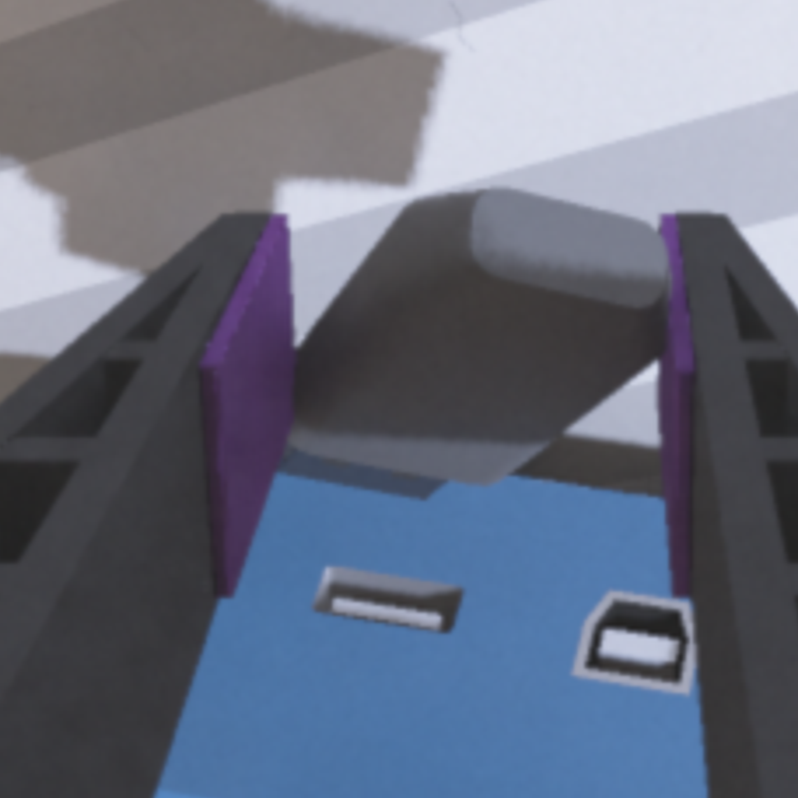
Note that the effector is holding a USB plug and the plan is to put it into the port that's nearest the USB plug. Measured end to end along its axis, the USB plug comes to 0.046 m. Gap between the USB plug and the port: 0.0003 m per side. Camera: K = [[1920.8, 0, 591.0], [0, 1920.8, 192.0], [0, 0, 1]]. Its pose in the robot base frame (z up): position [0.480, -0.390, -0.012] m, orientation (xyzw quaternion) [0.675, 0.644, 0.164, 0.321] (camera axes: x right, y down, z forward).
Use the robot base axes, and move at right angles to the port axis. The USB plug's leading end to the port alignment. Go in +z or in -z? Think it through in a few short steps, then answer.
Move right ≈ 1.4 mm, along [0.11, 0.93, -0.36]
Move away from the camera ≈ 5.4 mm, along [-0.04, -0.36, -0.93]
z: 1.4 × -0.36 + 5.4 × -0.93 = -5.5 mm
Answer: -z

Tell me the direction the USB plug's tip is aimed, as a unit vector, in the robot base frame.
[0.78, -0.53, -0.32]

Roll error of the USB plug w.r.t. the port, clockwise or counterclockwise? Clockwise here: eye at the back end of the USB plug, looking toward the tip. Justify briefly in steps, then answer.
Across its tip, its midline runs from (277, 444) to (429, 473)
Matched to the port, that would run from (281, 430) to (426, 487)
So it's rolled about 11° counterclockwise
Answer: Counterclockwise

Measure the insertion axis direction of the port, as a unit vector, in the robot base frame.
[0.99, -0.12, 0.00]

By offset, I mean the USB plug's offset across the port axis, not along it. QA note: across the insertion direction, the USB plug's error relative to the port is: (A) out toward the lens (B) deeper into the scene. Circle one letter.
A

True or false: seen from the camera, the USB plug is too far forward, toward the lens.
True

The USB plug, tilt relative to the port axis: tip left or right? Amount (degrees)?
Left, 17 deg

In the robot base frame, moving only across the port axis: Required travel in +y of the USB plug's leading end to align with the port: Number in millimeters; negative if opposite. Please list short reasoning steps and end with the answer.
Move right ≈ 1.4 mm, along [0.11, 0.93, -0.36]
Move away from the camera ≈ 5.4 mm, along [-0.04, -0.36, -0.93]
y: 1.4 × 0.93 + 5.4 × -0.36 = -0.6 mm
Answer: -0.6

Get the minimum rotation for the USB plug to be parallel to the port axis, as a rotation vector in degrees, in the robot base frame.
[-2, -19, 26]

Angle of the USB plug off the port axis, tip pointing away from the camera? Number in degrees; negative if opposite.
28

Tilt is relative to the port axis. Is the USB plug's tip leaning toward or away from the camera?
It's leaning away from the camera.

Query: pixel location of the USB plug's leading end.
(354, 459)

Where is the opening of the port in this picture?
(388, 599)

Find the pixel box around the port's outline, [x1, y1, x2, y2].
[310, 565, 465, 634]

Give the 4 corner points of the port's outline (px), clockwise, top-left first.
(327, 565), (465, 587), (451, 634), (310, 611)

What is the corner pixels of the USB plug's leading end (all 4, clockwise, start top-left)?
(282, 416), (433, 445), (426, 501), (273, 473)

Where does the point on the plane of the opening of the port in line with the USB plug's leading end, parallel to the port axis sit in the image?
(378, 652)

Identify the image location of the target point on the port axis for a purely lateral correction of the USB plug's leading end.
(366, 405)

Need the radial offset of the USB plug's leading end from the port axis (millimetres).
5.6 mm
